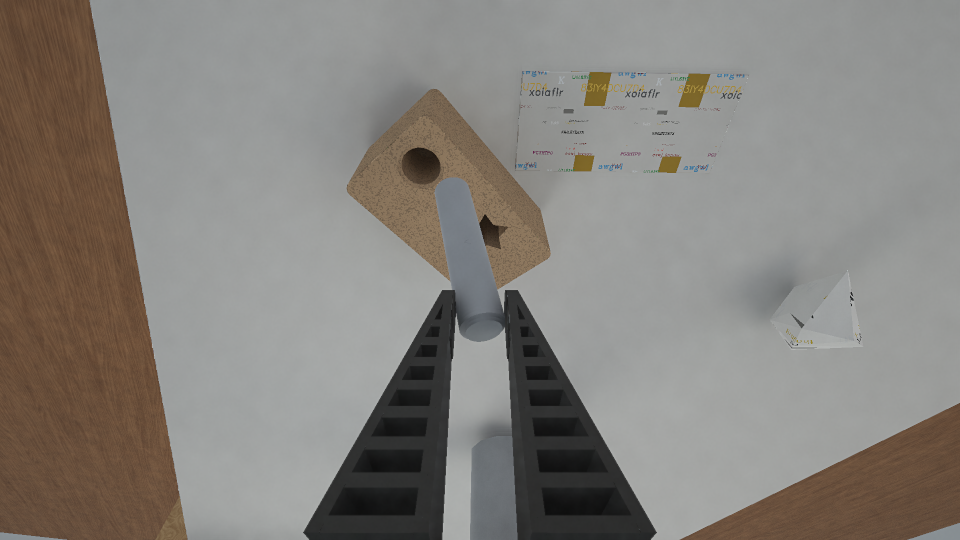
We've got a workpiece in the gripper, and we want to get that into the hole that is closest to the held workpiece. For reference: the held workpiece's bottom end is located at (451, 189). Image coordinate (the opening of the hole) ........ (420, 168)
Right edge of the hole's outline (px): (440, 172)
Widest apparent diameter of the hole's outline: 40 px
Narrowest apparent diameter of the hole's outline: 36 px
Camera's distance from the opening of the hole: 20.5 cm
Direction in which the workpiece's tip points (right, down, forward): [-0.18, -0.73, 0.66]
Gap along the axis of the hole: 26.6 mm
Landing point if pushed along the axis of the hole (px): (454, 164)
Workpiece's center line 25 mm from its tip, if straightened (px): (448, 219)

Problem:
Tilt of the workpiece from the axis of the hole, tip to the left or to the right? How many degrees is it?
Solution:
13° left

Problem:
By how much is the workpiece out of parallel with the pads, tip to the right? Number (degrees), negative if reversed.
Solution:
-11

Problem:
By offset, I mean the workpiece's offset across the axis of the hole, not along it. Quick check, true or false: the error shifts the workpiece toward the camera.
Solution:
True

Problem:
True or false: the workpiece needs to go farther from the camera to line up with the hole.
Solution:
True

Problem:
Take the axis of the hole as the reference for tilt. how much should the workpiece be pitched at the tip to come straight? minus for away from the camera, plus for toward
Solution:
-7°

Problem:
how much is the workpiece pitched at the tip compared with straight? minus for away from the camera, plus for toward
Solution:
+7°

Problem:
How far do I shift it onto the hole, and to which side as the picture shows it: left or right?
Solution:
16.0 mm to the left

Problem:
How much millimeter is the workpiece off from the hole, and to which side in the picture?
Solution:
16.0 mm to the right
